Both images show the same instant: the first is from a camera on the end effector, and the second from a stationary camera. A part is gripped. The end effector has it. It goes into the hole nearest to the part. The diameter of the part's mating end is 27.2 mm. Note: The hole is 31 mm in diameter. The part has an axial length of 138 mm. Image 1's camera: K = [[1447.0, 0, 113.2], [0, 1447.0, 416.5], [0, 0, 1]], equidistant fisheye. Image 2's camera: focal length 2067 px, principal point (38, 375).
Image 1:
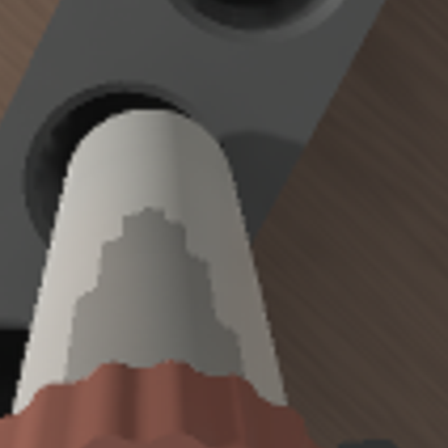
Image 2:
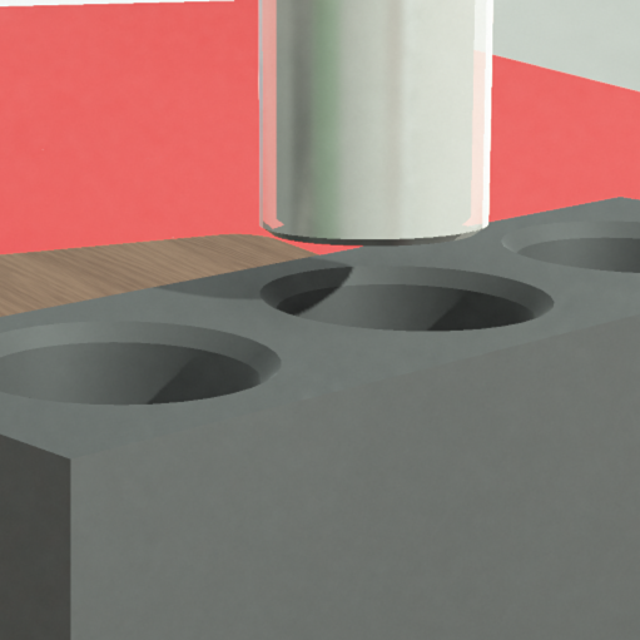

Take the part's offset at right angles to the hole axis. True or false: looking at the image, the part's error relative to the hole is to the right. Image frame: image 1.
True
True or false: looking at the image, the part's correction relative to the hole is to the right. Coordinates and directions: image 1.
False
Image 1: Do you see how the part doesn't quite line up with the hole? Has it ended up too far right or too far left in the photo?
It's ended up too far right.
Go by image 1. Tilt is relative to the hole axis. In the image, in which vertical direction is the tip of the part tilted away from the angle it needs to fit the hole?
Up
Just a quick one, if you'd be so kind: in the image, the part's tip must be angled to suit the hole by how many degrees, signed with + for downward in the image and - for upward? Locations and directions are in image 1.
+3°
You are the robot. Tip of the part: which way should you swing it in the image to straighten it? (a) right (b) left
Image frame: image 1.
a
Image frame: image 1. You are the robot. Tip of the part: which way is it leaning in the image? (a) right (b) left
b
